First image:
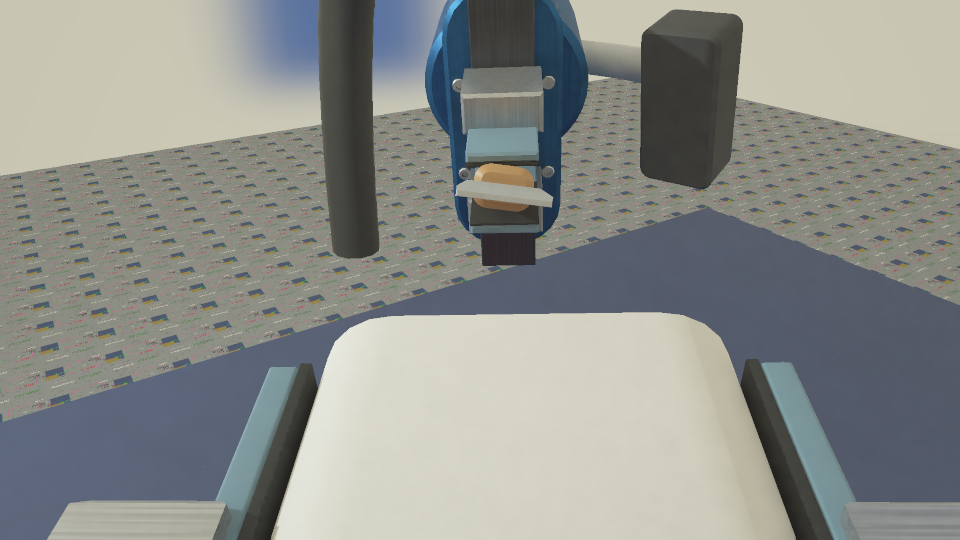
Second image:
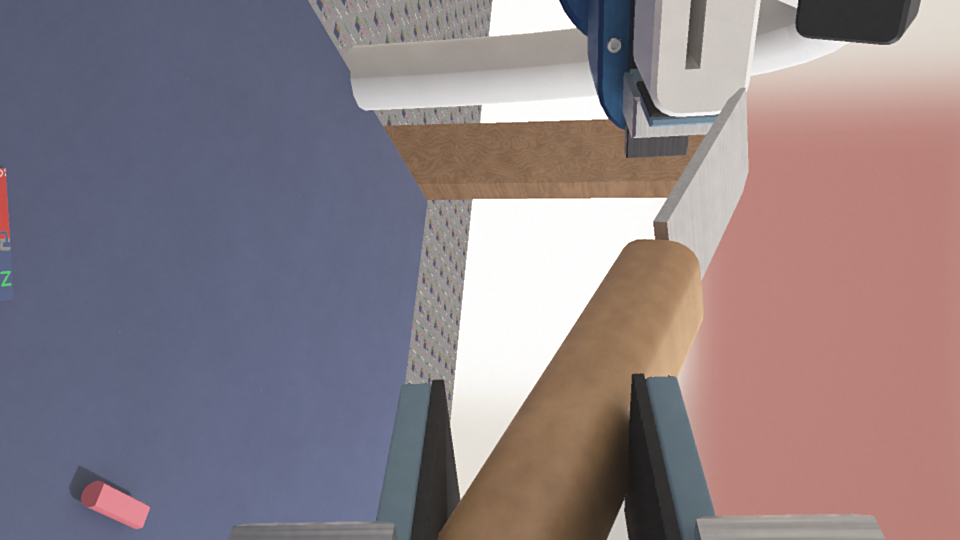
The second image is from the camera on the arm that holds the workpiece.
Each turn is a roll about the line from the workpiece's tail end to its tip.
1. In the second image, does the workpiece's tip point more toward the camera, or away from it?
Away
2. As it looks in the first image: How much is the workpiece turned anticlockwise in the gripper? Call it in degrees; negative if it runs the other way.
-9
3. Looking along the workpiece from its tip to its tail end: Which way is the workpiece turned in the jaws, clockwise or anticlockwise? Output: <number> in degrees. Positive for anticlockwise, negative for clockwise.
-9
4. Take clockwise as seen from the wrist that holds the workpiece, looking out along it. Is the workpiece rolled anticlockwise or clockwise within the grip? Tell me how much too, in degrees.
9° anticlockwise
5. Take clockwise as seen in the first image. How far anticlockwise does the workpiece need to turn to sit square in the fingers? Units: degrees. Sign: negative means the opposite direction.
+9
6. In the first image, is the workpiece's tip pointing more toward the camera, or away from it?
Toward
